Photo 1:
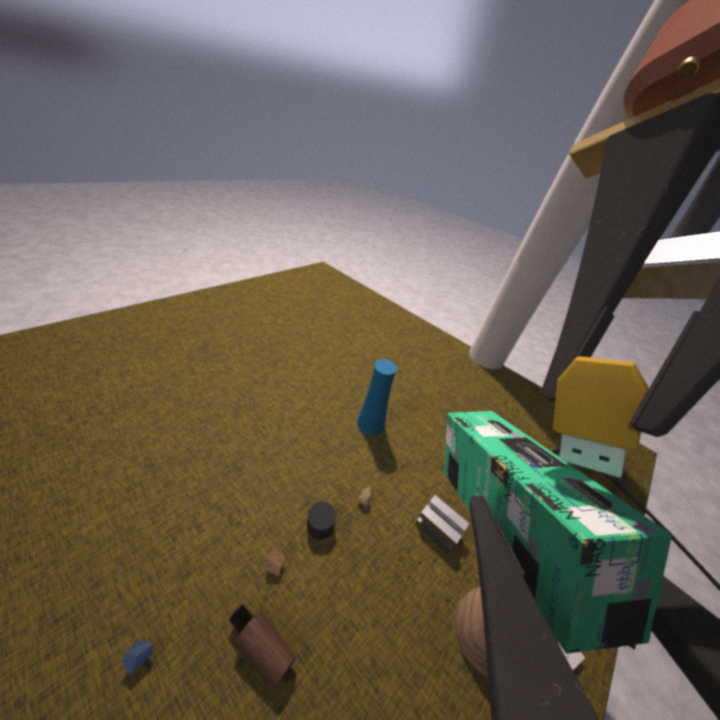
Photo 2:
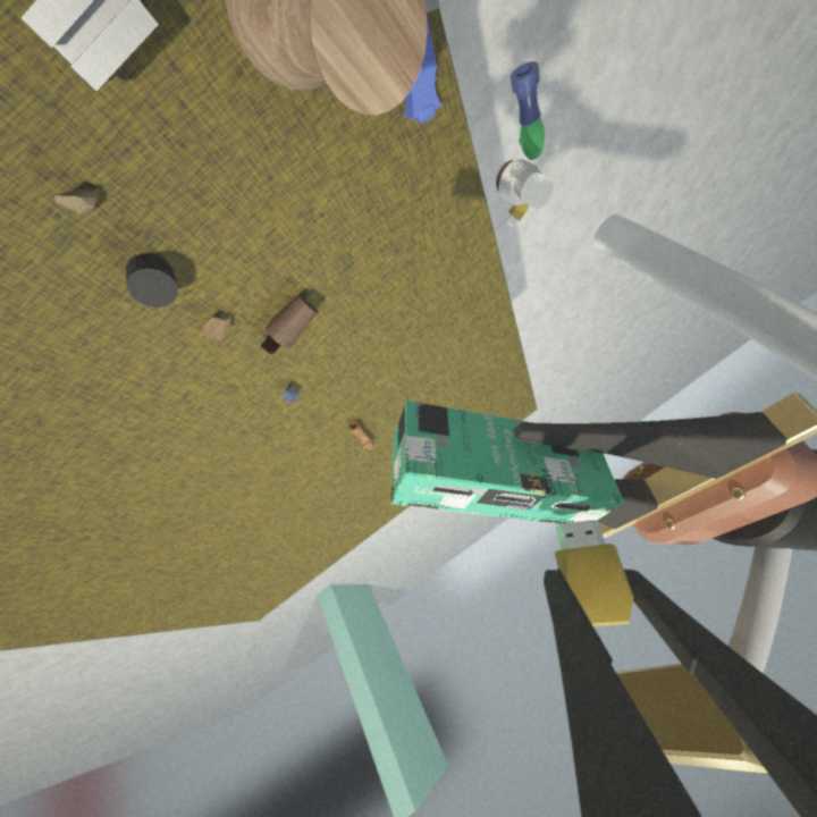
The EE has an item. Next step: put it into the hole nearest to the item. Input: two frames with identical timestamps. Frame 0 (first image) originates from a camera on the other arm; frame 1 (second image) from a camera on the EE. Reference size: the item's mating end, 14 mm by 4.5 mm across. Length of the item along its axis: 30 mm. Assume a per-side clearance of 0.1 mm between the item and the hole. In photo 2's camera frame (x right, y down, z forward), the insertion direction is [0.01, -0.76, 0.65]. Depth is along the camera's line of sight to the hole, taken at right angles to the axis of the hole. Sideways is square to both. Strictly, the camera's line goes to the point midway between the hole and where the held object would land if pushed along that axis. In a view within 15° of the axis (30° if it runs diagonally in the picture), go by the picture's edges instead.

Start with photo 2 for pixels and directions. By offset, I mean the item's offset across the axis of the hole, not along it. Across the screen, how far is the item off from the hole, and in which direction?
0.8 mm to the left
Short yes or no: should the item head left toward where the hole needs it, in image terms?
No
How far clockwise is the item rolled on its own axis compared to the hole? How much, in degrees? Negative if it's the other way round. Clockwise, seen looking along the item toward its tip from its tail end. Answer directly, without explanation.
-40
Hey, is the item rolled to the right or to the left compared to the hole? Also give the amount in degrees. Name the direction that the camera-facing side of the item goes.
left, 40°
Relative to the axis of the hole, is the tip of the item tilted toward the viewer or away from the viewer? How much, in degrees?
toward, 2°
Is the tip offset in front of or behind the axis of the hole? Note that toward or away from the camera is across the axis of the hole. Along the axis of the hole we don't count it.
in front
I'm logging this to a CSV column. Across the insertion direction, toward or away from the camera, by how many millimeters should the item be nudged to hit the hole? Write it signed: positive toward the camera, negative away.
-1.7
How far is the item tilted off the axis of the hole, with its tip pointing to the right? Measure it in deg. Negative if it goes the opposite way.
0
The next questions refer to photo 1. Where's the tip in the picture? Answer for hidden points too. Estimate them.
(589, 465)
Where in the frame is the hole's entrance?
(588, 492)
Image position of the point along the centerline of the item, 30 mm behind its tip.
(603, 362)
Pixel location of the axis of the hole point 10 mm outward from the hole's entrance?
(593, 459)
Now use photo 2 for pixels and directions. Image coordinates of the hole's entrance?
(573, 506)
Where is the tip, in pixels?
(576, 523)
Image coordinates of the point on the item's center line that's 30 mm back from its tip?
(605, 622)
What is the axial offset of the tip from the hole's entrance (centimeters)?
0.72 cm
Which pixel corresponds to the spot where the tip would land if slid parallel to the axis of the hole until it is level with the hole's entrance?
(570, 504)
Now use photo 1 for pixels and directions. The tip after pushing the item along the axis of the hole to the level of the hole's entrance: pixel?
(586, 488)
